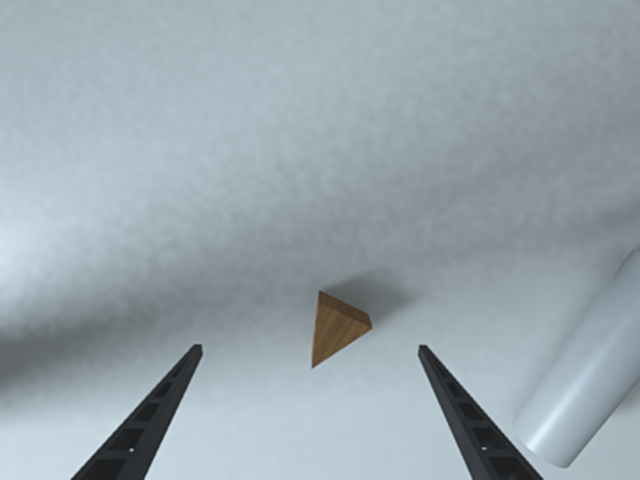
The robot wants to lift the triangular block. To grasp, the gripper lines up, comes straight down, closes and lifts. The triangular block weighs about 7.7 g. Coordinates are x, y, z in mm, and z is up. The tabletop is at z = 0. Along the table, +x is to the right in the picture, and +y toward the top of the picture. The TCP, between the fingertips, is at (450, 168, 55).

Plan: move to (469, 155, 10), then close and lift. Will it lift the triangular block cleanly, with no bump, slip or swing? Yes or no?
Yes

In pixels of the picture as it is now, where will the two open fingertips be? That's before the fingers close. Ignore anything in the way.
(260, 320) and (424, 321)

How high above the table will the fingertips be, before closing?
10 mm

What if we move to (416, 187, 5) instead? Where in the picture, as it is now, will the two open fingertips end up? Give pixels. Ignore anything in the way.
(168, 269) and (338, 271)

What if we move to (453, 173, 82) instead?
(185, 385) and (447, 385)

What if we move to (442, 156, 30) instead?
(205, 339) and (388, 340)

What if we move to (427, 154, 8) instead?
(192, 321) and (355, 321)
